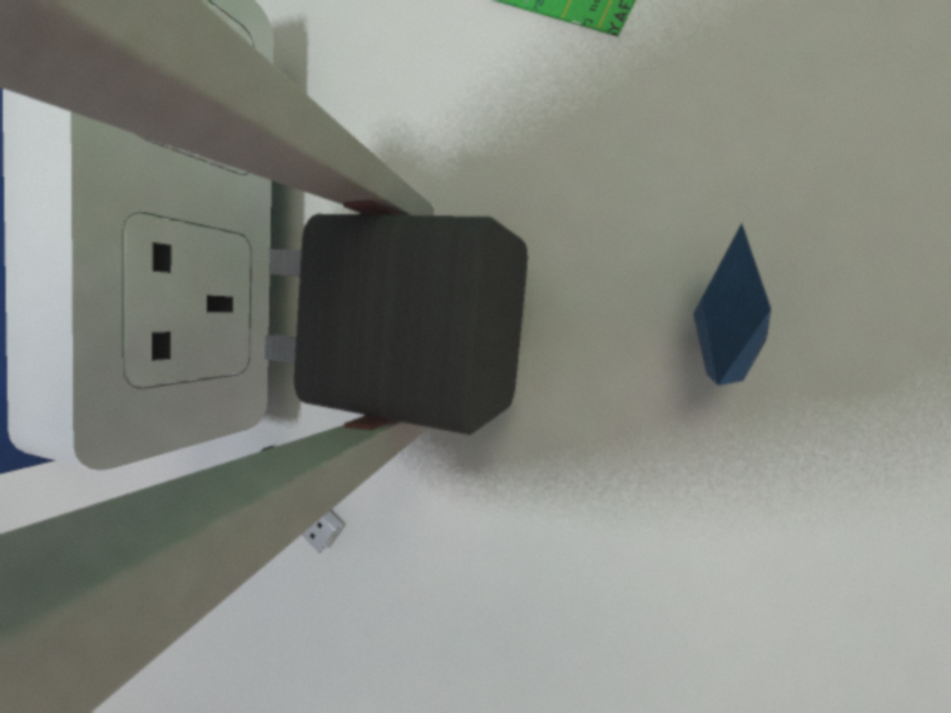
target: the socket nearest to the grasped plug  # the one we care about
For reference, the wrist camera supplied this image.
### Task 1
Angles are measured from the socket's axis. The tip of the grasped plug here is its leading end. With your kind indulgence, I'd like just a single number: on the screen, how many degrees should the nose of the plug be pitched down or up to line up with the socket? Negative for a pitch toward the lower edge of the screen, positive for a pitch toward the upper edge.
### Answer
-2.6°

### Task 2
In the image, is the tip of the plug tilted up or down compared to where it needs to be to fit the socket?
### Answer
up

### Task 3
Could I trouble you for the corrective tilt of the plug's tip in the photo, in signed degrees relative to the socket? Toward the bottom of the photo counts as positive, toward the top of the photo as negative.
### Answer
+2.6°

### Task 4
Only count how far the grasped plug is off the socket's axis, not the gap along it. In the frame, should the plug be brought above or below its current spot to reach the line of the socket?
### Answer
Below

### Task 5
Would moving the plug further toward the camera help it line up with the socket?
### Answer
Yes

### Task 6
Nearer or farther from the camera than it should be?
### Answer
farther
